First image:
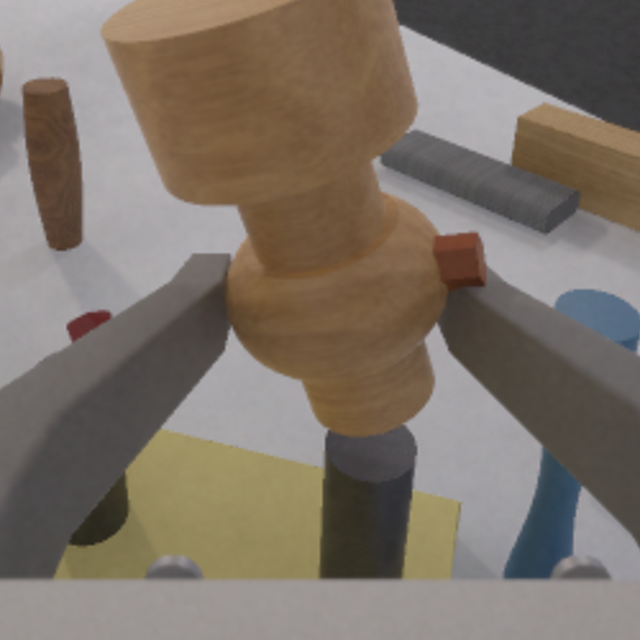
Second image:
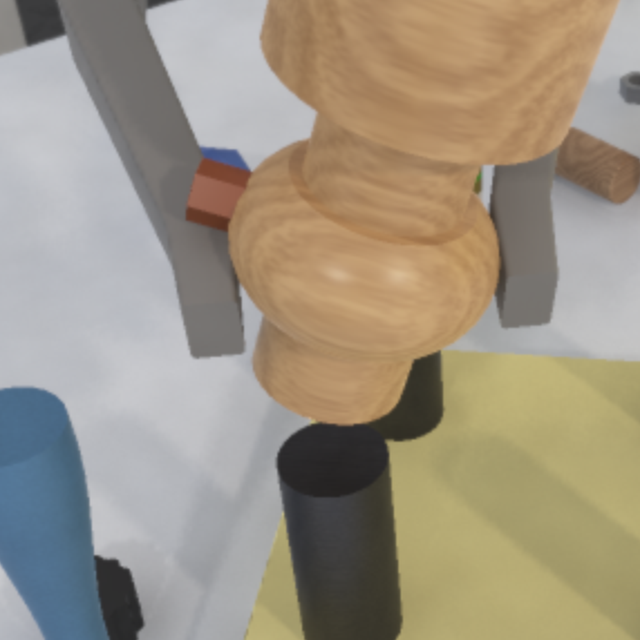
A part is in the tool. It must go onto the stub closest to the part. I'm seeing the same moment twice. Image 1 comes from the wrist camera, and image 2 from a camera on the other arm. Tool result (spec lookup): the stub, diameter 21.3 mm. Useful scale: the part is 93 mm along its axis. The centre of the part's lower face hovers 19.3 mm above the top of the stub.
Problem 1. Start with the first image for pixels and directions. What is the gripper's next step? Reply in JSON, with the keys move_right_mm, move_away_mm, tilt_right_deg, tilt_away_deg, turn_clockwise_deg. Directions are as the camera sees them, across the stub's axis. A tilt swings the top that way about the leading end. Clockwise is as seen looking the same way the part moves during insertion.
{"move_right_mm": 0.6, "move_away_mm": 2.5, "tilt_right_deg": 18, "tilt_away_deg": 1, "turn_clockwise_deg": 0}
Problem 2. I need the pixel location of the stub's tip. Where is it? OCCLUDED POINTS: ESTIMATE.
(370, 445)
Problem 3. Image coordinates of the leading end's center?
(372, 388)
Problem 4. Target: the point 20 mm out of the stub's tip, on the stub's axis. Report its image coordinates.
(376, 378)
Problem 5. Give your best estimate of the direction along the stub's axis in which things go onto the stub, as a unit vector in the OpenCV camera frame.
[-0.02, 0.89, 0.45]
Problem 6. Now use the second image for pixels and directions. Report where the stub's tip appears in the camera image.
(332, 457)
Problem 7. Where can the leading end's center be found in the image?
(328, 372)
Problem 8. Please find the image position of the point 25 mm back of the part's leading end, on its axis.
(360, 266)
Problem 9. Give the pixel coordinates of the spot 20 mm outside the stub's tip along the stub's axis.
(323, 379)
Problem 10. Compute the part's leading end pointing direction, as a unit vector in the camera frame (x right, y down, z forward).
[-0.33, 0.75, 0.58]
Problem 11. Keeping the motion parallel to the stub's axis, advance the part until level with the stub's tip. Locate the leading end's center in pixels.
(336, 448)
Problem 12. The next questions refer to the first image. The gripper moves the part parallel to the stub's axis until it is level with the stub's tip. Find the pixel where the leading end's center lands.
(367, 452)
